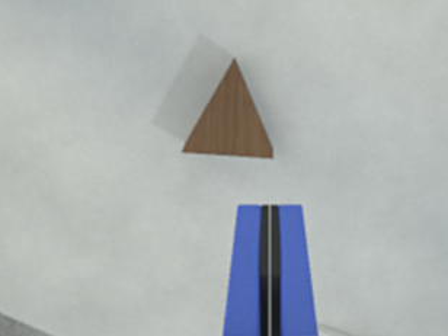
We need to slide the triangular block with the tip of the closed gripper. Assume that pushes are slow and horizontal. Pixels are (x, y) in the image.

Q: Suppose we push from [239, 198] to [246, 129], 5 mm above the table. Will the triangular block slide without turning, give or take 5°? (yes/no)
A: no
